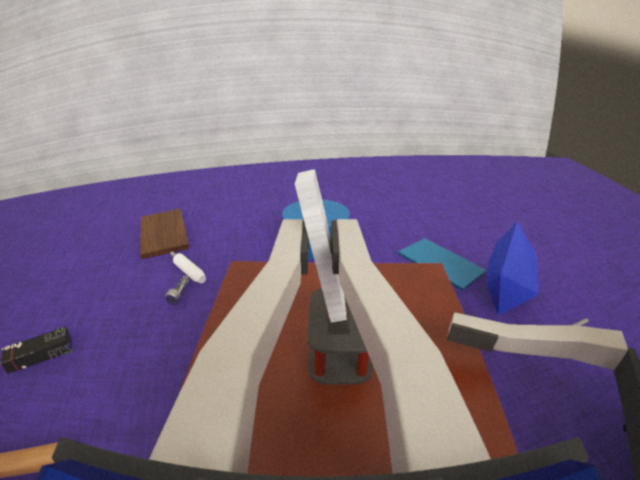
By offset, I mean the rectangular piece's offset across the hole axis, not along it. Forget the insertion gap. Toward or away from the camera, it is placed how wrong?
Too much toward the camera
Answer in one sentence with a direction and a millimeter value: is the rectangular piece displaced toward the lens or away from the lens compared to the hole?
It is displaced 2.7 mm toward the lens.
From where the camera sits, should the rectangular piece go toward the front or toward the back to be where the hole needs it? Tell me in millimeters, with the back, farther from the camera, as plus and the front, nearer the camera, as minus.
+2.7 mm
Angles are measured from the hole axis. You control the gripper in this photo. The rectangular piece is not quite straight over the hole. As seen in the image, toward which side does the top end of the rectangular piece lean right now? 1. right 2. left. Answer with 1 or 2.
2
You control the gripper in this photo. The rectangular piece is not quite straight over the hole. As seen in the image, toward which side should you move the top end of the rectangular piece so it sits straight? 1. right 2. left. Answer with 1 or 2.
1
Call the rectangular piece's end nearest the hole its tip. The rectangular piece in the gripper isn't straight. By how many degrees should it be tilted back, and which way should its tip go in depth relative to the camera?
6°, tip away from the camera
